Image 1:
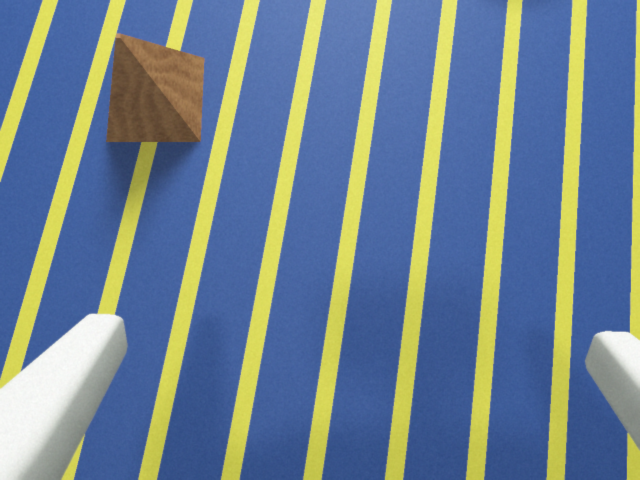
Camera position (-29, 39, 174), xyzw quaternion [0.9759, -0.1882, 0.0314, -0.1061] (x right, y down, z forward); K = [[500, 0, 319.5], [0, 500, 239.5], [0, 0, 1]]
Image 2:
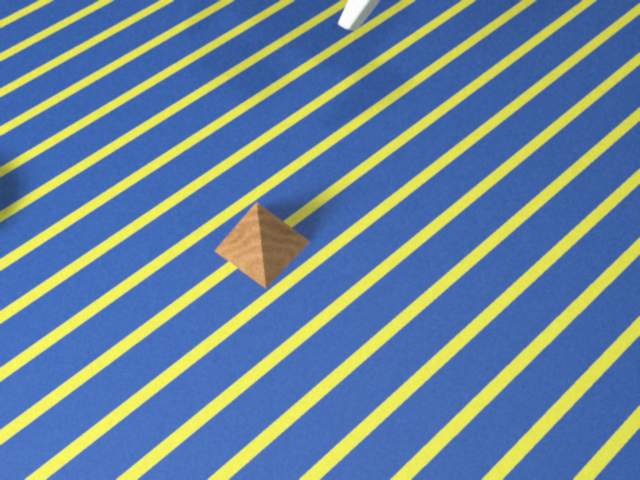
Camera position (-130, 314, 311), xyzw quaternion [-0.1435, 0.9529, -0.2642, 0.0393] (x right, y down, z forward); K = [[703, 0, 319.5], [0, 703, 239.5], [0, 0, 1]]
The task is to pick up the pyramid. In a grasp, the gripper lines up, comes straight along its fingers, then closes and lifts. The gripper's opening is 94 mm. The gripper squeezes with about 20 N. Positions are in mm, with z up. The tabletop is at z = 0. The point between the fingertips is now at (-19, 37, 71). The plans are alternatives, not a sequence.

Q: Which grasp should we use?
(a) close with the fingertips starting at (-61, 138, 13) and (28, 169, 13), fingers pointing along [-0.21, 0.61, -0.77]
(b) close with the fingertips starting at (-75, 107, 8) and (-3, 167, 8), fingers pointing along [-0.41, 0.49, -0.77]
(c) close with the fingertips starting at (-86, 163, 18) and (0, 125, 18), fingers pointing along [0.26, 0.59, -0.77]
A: (c)

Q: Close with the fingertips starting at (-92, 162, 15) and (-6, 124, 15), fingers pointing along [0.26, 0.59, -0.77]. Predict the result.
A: It's held firmly, and lifts cleanly.

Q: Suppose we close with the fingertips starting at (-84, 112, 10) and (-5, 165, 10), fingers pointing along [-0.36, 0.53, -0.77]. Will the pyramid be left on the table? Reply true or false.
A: true

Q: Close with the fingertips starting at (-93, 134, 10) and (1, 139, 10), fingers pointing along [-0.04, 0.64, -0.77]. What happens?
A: It slips out as the fingers close.

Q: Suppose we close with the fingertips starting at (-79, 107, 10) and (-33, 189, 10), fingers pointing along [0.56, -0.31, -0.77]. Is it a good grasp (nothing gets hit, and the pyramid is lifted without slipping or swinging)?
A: Yes.
